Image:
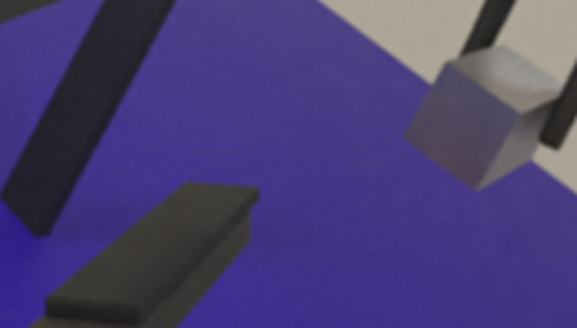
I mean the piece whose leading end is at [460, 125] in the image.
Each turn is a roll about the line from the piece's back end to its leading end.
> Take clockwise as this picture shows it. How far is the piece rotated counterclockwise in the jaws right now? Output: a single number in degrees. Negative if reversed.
-7.6
